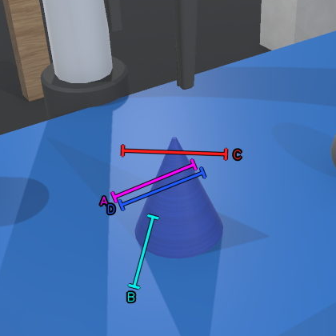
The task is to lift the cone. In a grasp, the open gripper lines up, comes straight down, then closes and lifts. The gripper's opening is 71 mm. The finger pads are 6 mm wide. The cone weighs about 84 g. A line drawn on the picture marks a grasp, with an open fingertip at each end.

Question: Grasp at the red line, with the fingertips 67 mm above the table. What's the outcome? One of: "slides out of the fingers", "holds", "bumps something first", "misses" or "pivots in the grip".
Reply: holds
